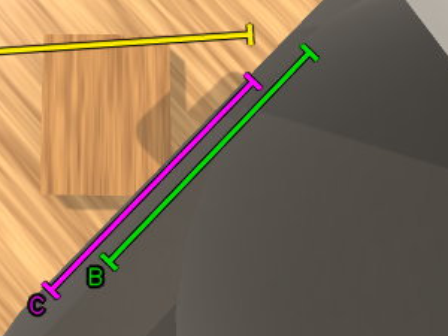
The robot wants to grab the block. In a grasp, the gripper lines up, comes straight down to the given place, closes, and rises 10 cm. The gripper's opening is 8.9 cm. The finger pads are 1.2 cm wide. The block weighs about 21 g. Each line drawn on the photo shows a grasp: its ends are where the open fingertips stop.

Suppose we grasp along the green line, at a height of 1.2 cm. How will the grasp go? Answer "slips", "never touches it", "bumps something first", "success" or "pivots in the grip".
slips
